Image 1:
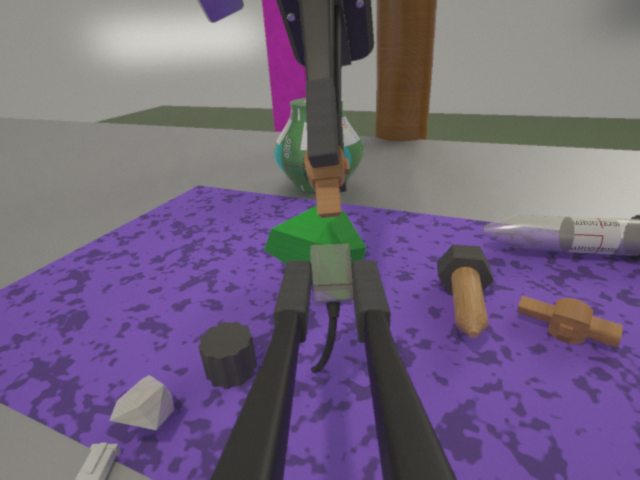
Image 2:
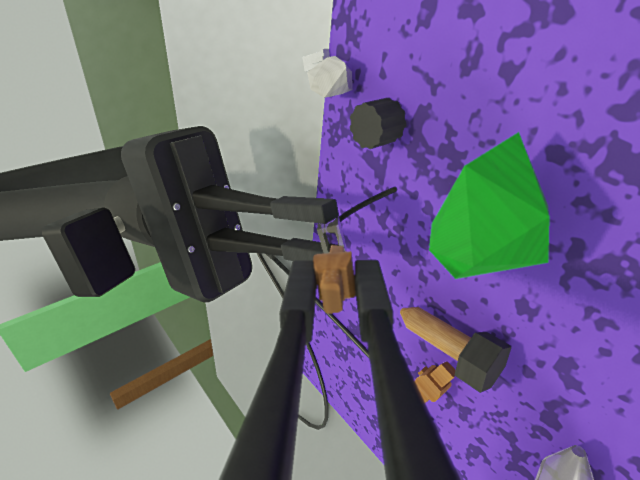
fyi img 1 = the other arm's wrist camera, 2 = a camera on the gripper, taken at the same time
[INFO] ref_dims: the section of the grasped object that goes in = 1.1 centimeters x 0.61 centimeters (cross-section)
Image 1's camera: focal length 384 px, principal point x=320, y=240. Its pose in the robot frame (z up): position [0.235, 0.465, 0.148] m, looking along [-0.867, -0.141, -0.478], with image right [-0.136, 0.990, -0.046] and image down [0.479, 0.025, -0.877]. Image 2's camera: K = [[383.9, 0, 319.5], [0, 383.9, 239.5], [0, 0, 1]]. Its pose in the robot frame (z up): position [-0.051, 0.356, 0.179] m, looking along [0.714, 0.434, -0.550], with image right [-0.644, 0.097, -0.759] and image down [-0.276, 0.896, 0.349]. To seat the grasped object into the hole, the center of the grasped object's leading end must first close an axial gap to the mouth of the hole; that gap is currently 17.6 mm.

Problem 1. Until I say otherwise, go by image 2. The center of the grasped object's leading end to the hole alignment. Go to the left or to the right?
left
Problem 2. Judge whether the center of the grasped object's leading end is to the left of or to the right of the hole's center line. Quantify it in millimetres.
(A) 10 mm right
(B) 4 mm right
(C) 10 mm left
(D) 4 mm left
B
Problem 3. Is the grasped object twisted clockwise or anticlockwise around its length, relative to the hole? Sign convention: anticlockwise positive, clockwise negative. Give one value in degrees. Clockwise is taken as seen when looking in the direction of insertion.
-7.6
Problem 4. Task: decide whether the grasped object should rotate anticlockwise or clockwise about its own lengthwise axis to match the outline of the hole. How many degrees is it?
7.6° anticlockwise
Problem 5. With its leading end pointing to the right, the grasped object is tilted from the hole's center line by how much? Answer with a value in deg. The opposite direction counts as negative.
3.7
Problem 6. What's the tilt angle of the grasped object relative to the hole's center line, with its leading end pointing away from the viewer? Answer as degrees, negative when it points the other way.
0.3
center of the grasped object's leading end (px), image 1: x=329, y=215
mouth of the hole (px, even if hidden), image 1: x=329, y=248
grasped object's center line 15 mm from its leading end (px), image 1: x=327, y=185
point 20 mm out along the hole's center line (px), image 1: x=326, y=207
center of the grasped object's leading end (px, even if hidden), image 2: x=338, y=255
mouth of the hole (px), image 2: x=331, y=241
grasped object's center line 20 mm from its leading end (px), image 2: x=335, y=271
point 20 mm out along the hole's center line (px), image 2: x=331, y=255
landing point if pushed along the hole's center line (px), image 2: x=338, y=243
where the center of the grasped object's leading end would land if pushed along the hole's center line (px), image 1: x=332, y=251
